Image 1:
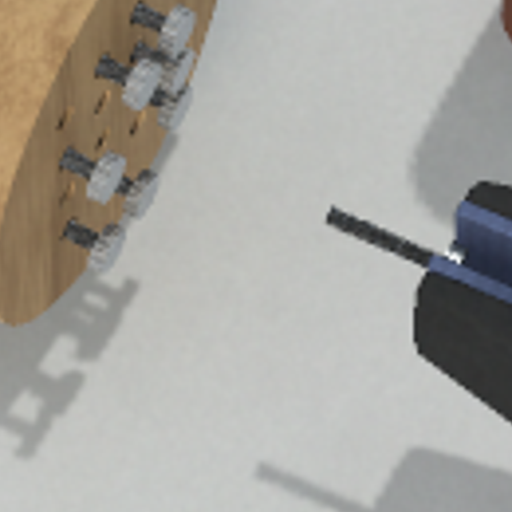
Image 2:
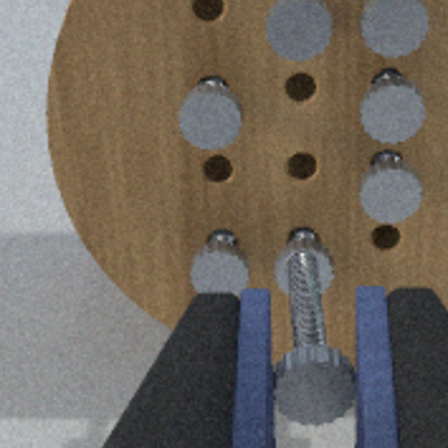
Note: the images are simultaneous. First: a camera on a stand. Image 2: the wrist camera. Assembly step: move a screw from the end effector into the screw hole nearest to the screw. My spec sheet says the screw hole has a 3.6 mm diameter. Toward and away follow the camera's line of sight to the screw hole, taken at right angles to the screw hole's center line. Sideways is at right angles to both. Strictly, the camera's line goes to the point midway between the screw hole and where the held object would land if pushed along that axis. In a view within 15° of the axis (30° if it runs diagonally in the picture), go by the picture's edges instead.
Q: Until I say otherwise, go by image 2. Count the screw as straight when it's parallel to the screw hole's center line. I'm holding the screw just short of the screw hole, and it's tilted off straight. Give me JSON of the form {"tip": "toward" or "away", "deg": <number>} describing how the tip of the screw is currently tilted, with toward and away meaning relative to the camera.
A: {"tip": "toward", "deg": 2}

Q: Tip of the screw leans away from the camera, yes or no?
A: No

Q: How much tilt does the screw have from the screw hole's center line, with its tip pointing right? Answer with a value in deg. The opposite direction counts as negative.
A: -3

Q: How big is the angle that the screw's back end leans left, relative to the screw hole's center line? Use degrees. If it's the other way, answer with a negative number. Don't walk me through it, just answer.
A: -3

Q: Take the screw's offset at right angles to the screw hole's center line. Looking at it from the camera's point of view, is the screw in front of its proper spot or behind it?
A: behind

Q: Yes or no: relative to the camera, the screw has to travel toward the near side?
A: Yes

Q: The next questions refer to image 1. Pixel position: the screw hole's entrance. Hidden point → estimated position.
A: (102, 103)

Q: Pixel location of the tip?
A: (327, 214)

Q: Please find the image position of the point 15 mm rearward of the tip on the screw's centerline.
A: (424, 257)

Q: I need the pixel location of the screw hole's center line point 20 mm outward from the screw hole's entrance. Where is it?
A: (222, 160)

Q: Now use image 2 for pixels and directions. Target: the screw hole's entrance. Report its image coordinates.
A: (300, 88)

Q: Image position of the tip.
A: (301, 262)

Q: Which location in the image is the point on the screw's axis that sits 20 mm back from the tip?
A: (314, 391)

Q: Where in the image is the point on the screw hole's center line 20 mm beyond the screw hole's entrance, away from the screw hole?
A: (301, 169)

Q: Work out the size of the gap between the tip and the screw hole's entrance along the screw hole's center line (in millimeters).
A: 37.2 mm

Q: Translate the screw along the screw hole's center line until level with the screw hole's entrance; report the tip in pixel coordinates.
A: (301, 95)

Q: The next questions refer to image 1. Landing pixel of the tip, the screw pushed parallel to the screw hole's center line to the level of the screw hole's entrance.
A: (102, 106)

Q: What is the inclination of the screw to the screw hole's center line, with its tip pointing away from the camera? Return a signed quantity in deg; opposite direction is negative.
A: -3

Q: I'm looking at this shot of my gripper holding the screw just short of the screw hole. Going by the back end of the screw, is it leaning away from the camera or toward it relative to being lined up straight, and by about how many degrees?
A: Away from the camera, 3°
